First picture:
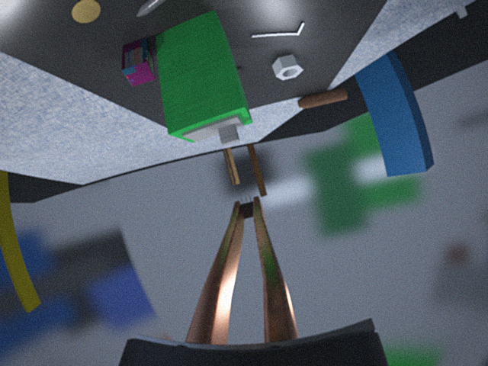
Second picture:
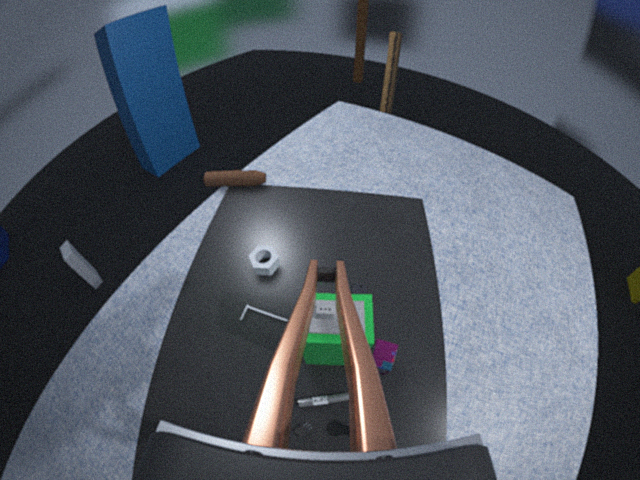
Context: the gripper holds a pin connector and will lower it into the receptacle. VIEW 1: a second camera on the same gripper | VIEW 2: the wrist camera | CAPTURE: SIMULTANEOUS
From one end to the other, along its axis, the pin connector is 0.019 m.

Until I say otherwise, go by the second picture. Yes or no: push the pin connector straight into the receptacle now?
Yes. It's lined up and straight, so slide it straight in.
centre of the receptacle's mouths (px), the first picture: [230, 142]
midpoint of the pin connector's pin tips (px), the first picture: [245, 195]
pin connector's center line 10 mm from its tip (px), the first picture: [248, 207]
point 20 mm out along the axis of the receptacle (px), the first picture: [237, 166]
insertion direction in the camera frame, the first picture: [-0.26, -0.96, 0.02]
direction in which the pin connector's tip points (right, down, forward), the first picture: [-0.26, -0.97, 0.02]
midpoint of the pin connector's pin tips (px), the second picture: [326, 284]
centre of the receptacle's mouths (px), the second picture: [325, 309]
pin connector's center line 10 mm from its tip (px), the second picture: [326, 276]
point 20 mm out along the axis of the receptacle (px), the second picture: [325, 299]
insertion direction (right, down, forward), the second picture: [-0.01, 0.64, 0.77]
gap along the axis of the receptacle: 44.4 mm
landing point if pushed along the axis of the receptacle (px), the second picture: [325, 309]
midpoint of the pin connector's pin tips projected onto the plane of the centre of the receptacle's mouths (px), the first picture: [230, 142]
